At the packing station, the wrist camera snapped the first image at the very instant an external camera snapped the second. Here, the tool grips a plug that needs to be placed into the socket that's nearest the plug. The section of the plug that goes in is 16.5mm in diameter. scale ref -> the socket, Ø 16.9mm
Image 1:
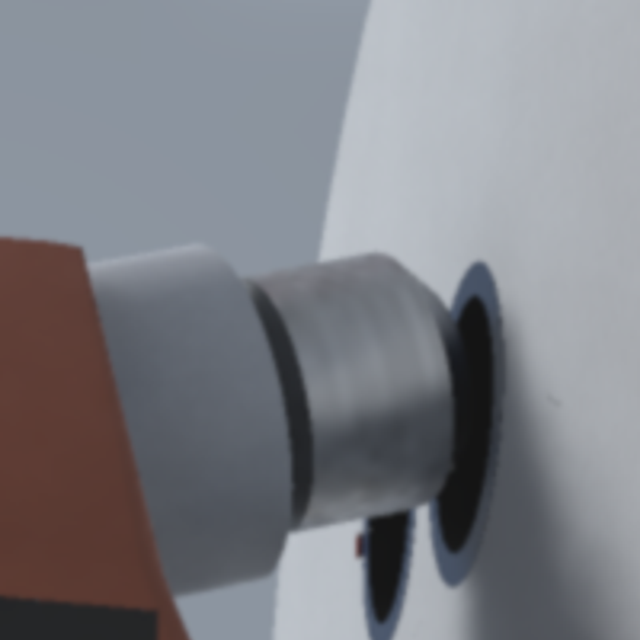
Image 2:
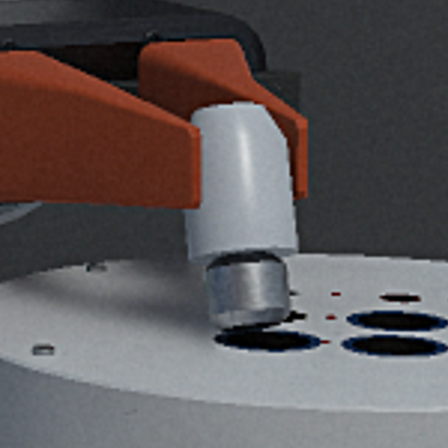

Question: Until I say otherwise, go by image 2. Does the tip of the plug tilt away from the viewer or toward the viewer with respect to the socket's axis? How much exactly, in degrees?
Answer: Toward, 18°
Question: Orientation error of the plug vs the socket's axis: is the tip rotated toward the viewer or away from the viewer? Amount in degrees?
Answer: Toward, 18°
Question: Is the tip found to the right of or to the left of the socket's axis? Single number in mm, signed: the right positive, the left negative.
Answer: -3
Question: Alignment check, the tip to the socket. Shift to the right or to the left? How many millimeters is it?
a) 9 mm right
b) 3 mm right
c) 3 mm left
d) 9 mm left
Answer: b
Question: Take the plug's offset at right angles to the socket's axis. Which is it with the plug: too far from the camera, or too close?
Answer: Too close to the camera, 2 mm.
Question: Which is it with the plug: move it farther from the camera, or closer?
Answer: Move it farther from the camera, 2 mm.
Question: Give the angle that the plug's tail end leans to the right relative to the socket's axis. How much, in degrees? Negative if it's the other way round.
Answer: -7
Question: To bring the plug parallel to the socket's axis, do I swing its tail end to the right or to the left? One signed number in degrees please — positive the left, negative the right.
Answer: -7
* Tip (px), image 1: (429, 373)
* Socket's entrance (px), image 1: (463, 425)
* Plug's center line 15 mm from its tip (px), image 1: (208, 416)
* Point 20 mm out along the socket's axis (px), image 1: (156, 404)
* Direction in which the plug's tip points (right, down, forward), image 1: [0.96, -0.20, 0.18]
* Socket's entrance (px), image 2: (268, 340)
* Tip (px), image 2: (250, 327)
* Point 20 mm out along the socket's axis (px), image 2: (271, 239)
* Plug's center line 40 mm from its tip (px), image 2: (230, 125)
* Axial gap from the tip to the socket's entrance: 3 mm
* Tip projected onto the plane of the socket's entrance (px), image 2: (250, 342)
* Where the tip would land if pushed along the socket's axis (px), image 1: (476, 376)
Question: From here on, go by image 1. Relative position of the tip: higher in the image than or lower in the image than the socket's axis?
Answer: Higher
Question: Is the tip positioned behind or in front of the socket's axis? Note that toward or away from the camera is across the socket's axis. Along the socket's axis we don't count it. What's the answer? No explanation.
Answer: In front
